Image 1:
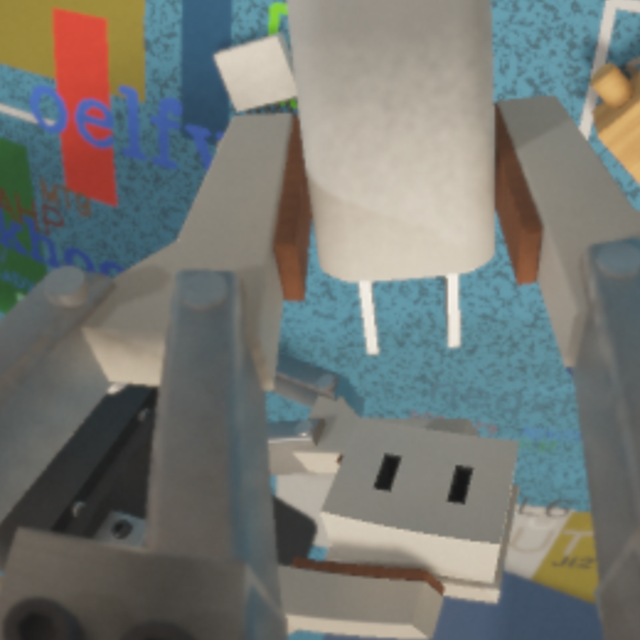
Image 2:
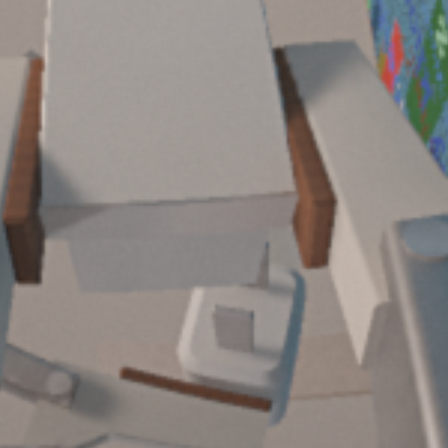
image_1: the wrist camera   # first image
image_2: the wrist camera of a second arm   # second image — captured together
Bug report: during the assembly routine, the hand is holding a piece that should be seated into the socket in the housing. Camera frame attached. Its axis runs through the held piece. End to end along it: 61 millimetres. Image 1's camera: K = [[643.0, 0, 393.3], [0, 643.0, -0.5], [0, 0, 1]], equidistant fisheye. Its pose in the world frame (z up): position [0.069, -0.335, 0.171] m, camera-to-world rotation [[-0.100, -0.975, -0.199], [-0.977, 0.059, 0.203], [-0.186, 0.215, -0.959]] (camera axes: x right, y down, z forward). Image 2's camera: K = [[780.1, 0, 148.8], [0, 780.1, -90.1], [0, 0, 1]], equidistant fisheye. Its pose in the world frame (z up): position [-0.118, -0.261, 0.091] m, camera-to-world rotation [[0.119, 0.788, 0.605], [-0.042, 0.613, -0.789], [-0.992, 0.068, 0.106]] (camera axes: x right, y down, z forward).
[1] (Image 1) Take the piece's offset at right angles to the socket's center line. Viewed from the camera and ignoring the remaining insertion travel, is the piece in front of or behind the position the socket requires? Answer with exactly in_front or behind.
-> behind

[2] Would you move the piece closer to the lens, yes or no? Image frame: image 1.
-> Yes

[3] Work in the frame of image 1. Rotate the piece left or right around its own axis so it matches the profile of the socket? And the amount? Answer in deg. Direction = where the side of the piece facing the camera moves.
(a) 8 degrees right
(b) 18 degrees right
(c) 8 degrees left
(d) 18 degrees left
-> d

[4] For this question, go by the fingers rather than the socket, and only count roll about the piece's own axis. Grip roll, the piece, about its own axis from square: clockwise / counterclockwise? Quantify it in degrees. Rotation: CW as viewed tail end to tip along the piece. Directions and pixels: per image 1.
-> 0 degrees

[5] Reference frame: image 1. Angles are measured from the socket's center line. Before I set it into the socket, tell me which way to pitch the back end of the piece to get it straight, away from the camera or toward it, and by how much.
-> Toward the camera by 6°

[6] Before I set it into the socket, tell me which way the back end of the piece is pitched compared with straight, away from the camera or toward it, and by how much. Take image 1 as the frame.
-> Away from the camera by 6°

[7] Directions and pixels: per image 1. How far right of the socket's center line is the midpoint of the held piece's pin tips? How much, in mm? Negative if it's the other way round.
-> -0.6

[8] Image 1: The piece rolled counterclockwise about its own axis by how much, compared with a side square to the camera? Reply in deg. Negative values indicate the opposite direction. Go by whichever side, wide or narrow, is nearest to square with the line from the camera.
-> 1
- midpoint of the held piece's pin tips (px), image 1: (412, 338)
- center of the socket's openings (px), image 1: (423, 478)
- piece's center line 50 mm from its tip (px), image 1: (391, 40)
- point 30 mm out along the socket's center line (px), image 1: (418, 378)
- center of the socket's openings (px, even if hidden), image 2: (161, 188)
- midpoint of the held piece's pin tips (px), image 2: (241, 275)
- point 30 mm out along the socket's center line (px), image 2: (163, 270)
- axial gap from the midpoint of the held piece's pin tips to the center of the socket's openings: 24.6 mm
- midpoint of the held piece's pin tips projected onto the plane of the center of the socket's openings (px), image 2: (255, 208)
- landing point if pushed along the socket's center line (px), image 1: (417, 422)

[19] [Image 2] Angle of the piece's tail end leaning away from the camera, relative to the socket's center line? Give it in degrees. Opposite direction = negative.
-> -1

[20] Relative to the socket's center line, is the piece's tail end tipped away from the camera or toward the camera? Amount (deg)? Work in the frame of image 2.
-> toward, 1 degree
